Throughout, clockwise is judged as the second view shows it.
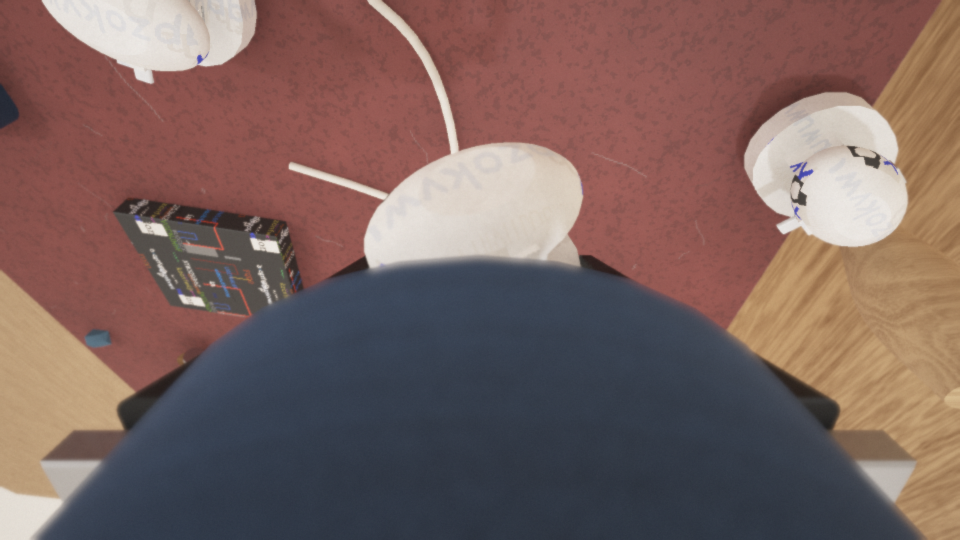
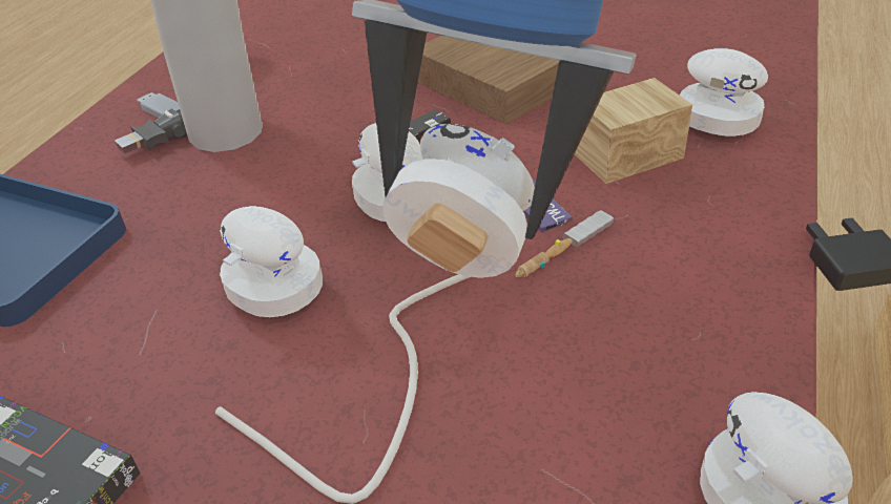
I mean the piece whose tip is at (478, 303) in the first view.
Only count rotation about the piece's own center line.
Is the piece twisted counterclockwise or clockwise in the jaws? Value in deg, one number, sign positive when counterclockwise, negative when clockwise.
-31

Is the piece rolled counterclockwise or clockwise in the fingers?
clockwise
